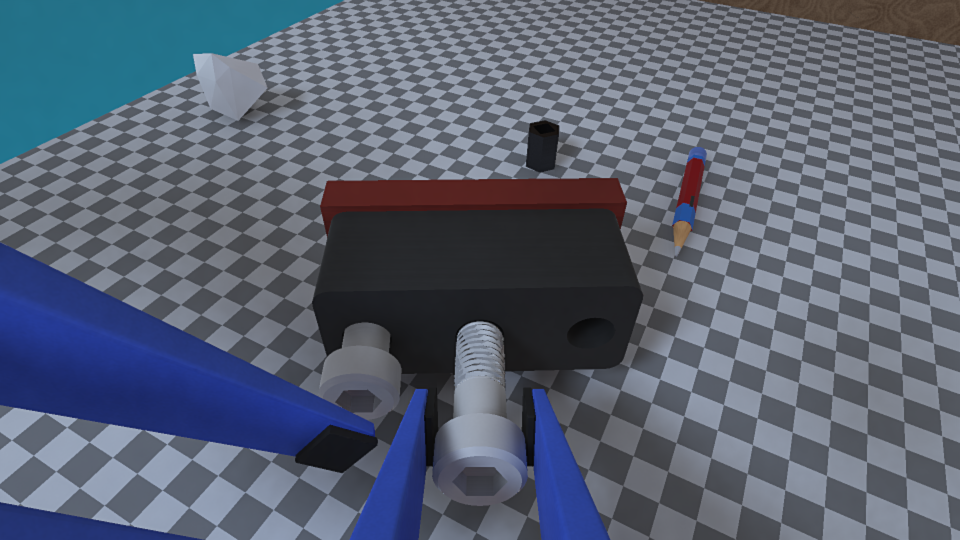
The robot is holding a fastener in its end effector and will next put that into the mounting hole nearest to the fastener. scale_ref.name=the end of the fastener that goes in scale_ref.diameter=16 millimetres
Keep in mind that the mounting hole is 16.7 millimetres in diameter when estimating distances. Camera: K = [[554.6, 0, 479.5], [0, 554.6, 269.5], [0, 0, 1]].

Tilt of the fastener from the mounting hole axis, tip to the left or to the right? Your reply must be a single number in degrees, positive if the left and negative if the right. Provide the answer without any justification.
-2
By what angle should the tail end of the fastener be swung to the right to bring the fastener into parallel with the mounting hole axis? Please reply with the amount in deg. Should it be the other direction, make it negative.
2
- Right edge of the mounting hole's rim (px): (504, 334)
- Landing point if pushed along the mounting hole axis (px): (479, 332)
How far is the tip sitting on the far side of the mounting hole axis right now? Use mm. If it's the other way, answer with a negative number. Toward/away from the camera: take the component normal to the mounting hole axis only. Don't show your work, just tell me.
-2
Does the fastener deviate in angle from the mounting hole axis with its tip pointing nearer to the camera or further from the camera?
Further
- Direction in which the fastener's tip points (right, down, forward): [0.00, -0.58, 0.82]
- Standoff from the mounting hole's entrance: 3 mm
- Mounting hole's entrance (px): (479, 336)
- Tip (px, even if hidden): (479, 338)
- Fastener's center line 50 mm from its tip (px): (479, 466)
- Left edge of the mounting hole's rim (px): (455, 337)
